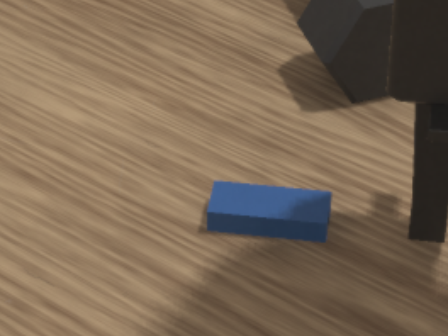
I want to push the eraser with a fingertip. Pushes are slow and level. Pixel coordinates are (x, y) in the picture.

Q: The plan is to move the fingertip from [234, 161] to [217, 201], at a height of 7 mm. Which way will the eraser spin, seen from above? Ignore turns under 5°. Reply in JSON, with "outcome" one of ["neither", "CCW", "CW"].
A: {"outcome": "CCW"}
